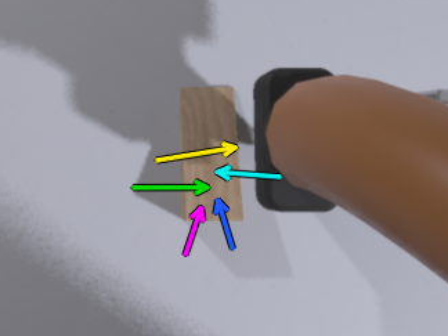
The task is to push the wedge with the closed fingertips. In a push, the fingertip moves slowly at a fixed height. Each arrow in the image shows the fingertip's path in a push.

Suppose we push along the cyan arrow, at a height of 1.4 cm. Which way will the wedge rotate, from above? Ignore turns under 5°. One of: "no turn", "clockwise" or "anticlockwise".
no turn
